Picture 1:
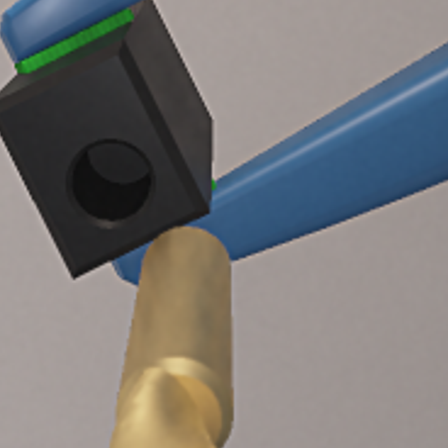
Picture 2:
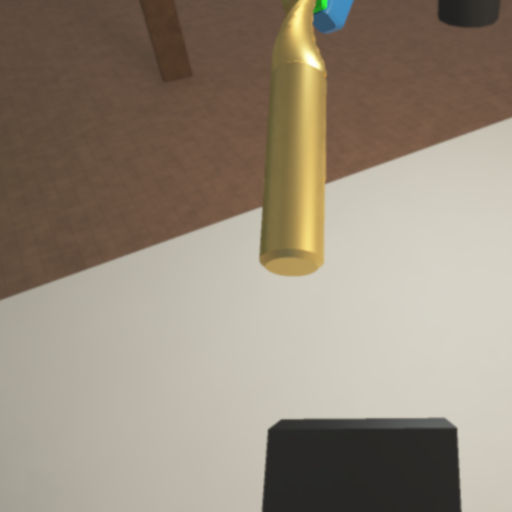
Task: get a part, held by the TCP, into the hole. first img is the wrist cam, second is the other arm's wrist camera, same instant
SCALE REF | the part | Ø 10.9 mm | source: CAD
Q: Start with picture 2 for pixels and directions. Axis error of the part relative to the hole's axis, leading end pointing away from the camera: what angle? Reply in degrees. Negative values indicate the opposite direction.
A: -1

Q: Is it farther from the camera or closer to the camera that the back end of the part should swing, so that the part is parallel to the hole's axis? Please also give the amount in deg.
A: Closer, 1 degree

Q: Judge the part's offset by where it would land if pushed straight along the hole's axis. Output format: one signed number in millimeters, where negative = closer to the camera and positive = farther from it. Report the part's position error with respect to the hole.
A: -7.3

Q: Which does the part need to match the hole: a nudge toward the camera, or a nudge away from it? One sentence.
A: It needs a nudge away from the camera.

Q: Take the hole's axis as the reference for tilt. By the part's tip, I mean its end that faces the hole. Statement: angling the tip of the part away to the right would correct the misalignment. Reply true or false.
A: false
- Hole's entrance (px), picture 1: [110, 183]
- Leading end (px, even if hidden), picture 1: [186, 267]
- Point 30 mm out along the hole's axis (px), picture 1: [88, 246]
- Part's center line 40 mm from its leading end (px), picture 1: [174, 416]
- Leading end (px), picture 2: [291, 267]
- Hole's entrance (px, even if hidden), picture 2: [343, 423]
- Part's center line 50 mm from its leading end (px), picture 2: [300, 40]
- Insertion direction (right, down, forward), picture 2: [0.01, 0.92, -0.38]
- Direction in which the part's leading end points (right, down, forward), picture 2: [0.04, 0.92, -0.40]
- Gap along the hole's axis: 24.7 mm
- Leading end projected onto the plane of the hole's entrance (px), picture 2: [281, 419]
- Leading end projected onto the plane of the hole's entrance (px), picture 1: [191, 213]

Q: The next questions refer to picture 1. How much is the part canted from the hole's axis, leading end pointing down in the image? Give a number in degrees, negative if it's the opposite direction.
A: -2

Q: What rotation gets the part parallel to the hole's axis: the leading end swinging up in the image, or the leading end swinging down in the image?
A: Down
